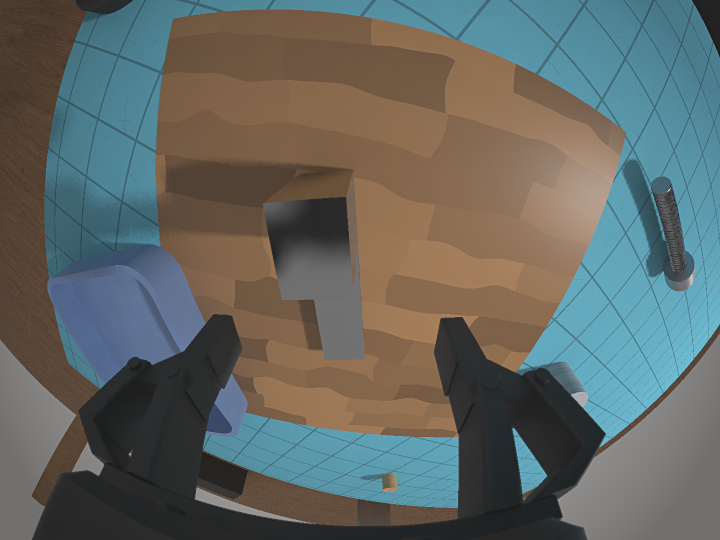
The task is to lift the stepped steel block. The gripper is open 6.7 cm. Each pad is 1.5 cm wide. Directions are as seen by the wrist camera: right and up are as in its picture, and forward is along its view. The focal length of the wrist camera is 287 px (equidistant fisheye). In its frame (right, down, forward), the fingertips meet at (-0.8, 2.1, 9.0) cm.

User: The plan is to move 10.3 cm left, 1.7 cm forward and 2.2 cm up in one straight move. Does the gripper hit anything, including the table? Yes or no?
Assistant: No

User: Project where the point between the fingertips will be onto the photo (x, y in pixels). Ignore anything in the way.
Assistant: (128, 268)

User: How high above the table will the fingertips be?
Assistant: 6.6 cm
